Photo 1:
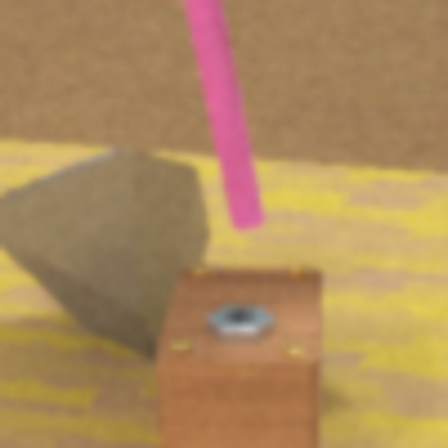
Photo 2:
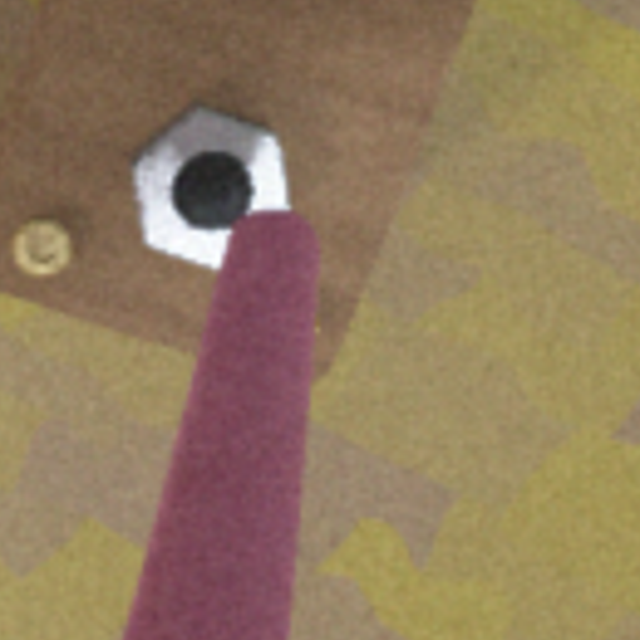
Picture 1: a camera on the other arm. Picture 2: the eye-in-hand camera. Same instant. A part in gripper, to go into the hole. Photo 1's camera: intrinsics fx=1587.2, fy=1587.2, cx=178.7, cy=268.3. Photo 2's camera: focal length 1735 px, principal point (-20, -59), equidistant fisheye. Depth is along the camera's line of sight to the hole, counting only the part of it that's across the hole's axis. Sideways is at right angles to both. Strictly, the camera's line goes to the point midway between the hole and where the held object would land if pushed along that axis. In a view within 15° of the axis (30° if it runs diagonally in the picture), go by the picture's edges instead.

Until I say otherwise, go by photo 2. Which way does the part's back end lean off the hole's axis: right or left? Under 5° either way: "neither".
Left
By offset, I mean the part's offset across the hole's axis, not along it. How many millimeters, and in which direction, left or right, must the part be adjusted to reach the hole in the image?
1.7 mm, left
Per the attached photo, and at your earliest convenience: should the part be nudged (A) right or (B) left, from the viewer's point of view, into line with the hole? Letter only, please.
B
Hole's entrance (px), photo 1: (241, 316)
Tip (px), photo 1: (248, 222)
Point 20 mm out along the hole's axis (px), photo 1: (240, 230)
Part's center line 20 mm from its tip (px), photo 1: (231, 137)
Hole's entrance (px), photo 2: (212, 192)
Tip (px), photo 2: (272, 252)
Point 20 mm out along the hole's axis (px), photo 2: (244, 250)
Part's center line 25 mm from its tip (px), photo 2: (252, 374)
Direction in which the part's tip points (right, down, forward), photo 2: [0.21, -0.13, 0.97]
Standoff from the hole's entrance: 2.15 cm
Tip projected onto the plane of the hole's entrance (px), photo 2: (233, 189)
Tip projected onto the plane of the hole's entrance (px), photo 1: (248, 315)
